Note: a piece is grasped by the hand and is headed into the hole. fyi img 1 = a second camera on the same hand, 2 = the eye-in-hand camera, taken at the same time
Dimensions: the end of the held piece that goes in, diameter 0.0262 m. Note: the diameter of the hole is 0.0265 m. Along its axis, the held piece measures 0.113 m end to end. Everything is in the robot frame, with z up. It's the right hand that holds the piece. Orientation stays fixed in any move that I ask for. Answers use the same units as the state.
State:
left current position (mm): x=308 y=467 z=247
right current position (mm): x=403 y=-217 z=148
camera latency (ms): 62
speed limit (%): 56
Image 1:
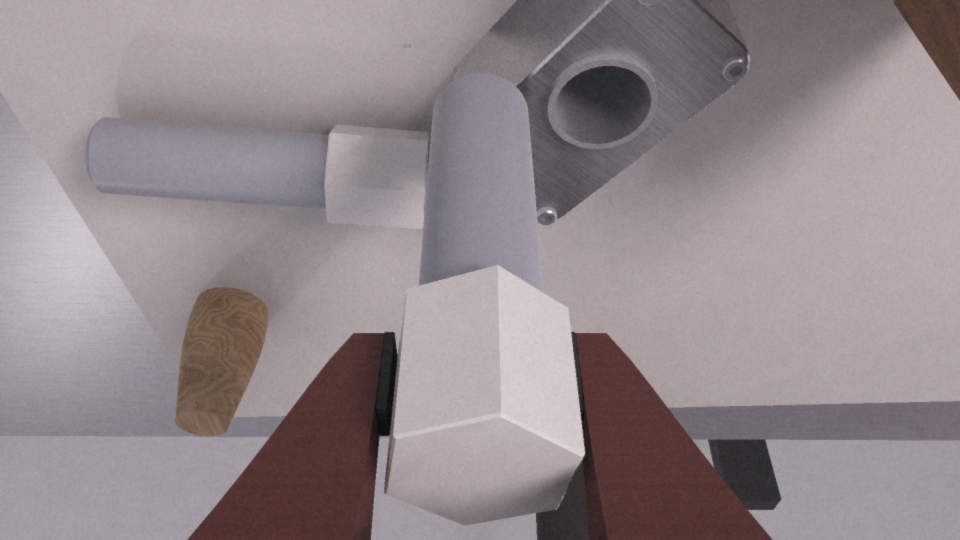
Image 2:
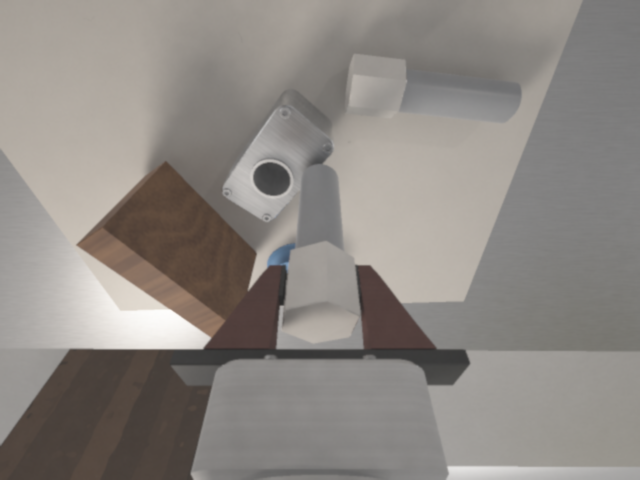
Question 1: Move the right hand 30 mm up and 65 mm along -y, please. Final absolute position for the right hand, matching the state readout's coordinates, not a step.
x=403 y=-282 z=178

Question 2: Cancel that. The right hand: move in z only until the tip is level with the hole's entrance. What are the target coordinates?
x=403 y=-217 z=147
